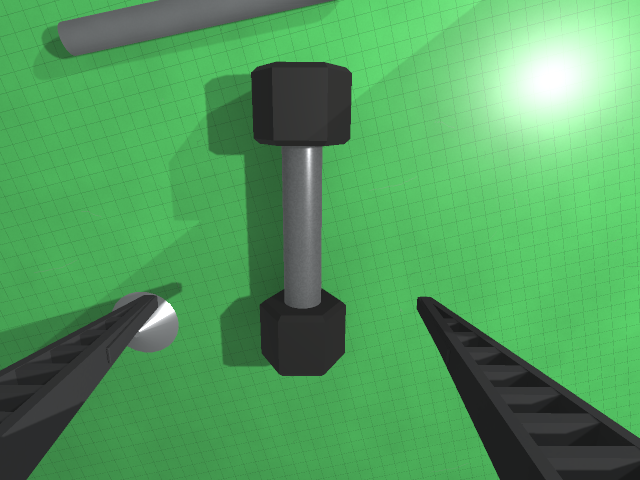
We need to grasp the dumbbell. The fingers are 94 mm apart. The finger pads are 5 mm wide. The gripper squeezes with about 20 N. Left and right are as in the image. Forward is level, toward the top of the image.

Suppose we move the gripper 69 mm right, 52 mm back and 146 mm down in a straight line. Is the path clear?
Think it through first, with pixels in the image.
Path of the gripper's tip: (287, 302) to (395, 283)
Height above the table: 136 mm to -10 mm
After 116 mm, a finger hits the dumbbell at (299, 283).
Answer: No
